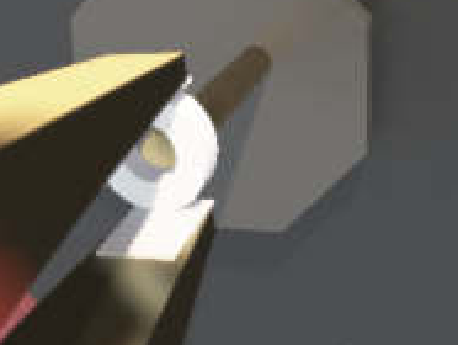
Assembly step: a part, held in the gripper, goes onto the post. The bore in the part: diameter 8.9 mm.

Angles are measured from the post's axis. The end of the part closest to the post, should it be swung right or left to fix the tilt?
It should be swung left.
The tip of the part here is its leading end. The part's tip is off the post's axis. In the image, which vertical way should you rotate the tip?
Down
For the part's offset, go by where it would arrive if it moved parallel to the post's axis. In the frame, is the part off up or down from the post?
up
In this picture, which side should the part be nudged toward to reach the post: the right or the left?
It should be nudged toward the left.
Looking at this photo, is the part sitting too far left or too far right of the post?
It's sitting too far right.
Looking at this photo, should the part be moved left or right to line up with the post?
It should be moved left.
